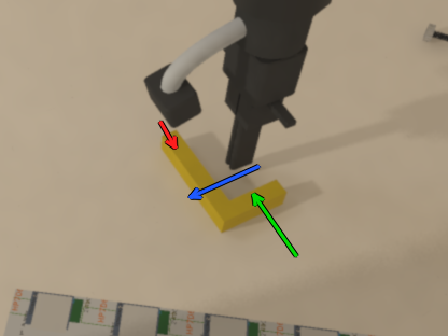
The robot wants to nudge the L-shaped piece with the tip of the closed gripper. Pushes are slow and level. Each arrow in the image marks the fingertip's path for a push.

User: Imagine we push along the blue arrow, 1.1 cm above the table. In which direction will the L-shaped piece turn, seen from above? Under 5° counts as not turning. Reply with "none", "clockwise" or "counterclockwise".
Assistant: none
